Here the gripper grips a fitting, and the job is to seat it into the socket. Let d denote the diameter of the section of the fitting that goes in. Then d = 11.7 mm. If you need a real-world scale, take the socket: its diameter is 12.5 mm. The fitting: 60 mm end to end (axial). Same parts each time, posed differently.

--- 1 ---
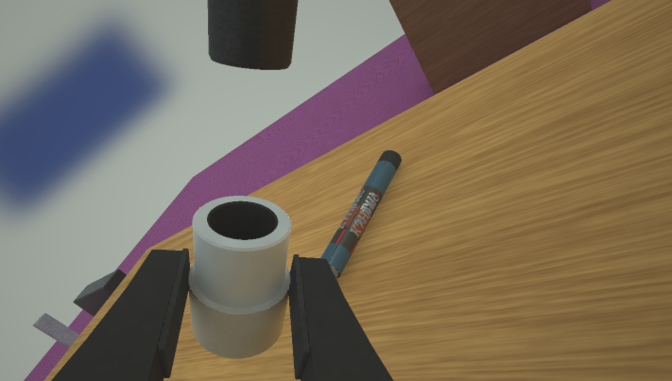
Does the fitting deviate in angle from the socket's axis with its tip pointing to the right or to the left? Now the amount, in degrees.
0°
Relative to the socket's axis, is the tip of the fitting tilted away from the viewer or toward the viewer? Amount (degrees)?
0°
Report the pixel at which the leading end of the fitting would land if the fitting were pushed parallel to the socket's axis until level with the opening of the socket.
[243, 218]
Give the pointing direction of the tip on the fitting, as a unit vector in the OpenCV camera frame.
[-0.10, 0.82, 0.56]
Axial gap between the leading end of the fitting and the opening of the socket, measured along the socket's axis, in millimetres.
27 mm

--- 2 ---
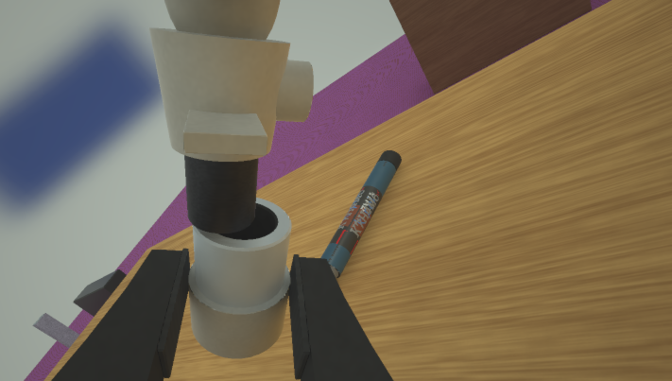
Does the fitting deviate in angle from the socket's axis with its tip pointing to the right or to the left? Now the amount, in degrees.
0°
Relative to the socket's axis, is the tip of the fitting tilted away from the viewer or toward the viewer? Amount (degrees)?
3° toward
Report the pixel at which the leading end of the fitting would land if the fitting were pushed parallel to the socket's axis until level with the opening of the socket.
[221, 225]
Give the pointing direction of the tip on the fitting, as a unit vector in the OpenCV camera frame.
[-0.10, 0.86, 0.51]
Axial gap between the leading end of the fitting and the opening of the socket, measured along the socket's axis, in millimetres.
2 mm

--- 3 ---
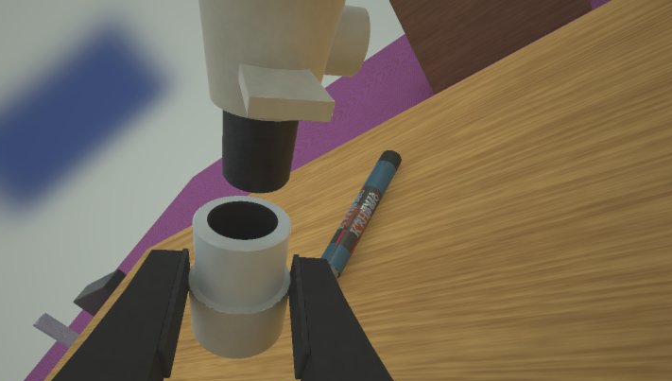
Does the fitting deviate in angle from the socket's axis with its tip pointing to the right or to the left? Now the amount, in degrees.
1° left
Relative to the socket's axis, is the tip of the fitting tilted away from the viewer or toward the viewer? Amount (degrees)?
7° away
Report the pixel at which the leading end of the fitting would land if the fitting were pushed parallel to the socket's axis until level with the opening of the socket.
[253, 218]
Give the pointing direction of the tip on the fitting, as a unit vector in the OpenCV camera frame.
[-0.13, 0.75, 0.65]
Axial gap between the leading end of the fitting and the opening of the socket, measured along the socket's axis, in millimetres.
9 mm

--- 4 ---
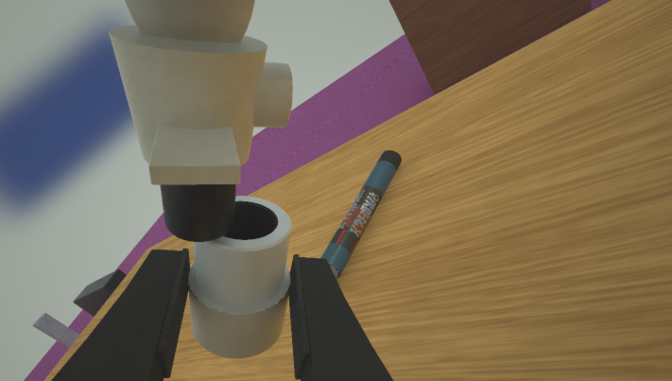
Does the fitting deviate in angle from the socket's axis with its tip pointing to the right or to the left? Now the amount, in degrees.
0°
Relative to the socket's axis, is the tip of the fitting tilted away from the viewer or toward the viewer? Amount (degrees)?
3° away
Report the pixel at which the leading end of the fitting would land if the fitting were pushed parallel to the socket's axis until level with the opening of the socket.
[201, 229]
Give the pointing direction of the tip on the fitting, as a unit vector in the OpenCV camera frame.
[-0.11, 0.79, 0.60]
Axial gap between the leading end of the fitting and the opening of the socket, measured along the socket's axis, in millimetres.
2 mm

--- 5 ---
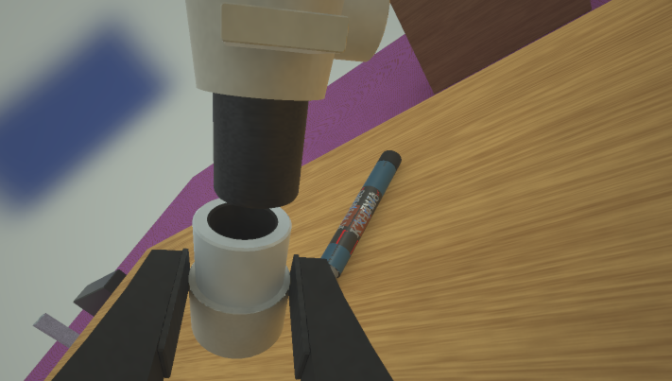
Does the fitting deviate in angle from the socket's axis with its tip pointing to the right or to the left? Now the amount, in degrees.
1° right
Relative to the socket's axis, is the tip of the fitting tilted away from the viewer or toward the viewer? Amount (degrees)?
7° toward
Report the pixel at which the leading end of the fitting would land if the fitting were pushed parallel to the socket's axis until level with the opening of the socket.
[251, 258]
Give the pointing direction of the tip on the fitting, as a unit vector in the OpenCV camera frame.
[-0.08, 0.89, 0.45]
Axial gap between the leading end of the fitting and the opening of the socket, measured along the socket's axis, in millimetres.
12 mm

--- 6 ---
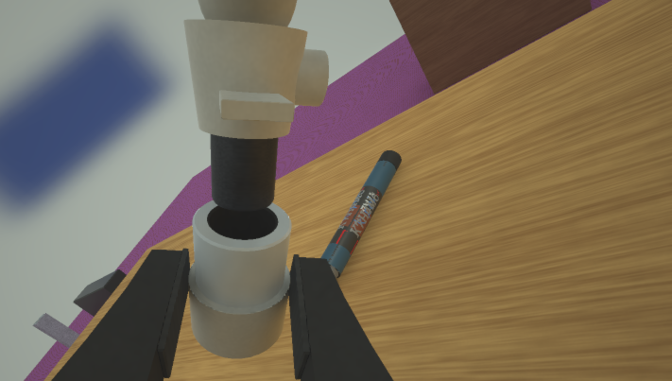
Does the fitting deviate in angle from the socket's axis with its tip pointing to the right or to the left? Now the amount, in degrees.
1° right
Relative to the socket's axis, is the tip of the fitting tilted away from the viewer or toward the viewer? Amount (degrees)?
7° toward
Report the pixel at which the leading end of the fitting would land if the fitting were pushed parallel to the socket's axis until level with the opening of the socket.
[242, 212]
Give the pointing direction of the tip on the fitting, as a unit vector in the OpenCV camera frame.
[-0.07, 0.89, 0.46]
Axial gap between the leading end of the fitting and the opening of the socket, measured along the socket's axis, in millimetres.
3 mm

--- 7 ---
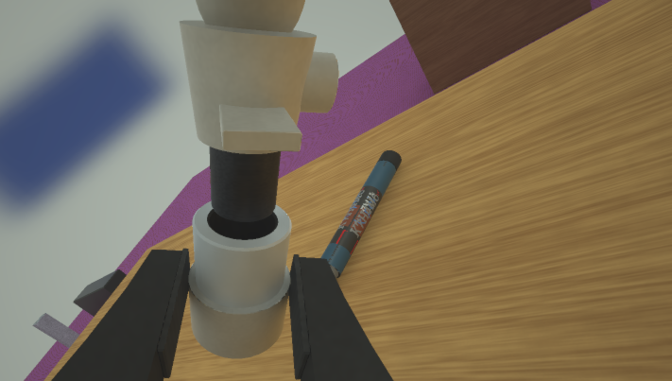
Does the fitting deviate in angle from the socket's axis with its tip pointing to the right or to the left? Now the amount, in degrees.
1° right
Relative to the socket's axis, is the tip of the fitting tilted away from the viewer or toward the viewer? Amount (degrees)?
0°
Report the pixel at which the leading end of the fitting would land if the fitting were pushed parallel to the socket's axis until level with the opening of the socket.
[243, 219]
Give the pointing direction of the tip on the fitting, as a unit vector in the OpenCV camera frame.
[-0.09, 0.82, 0.56]
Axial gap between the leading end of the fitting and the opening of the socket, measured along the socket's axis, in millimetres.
3 mm

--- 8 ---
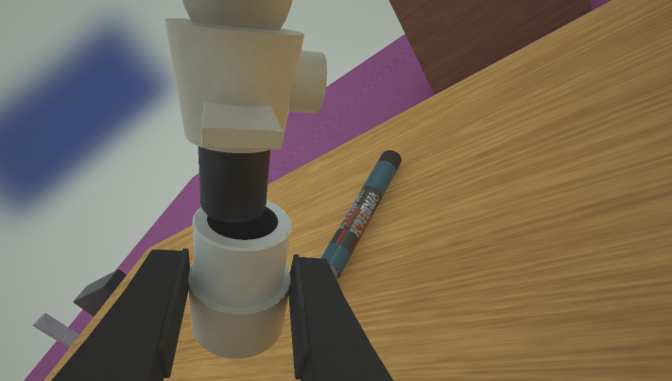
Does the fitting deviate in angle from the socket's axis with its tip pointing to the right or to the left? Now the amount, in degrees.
0°
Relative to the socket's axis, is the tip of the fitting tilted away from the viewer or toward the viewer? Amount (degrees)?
0°
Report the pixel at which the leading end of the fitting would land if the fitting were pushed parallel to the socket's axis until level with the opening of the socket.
[233, 219]
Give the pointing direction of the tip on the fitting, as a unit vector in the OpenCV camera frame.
[-0.10, 0.83, 0.55]
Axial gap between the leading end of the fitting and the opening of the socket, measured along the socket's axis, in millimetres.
3 mm
